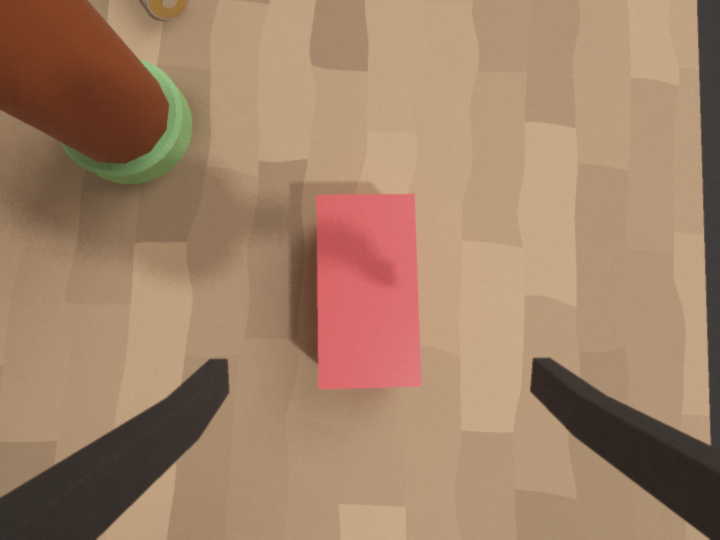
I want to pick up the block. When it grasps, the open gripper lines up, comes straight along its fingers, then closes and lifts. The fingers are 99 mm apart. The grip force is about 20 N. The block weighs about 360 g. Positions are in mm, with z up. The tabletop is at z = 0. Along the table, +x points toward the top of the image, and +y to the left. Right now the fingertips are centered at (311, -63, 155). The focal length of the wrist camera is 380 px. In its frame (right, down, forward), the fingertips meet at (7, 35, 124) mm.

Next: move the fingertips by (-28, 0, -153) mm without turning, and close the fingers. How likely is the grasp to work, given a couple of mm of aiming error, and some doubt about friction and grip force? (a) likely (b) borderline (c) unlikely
b

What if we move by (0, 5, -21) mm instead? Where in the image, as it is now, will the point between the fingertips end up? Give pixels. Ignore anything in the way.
(364, 365)

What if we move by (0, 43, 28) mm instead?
(221, 396)

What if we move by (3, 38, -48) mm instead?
(288, 349)

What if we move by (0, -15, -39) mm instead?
(409, 359)

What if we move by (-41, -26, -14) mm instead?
(452, 485)

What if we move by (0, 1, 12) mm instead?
(380, 382)

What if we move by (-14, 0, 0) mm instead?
(381, 421)
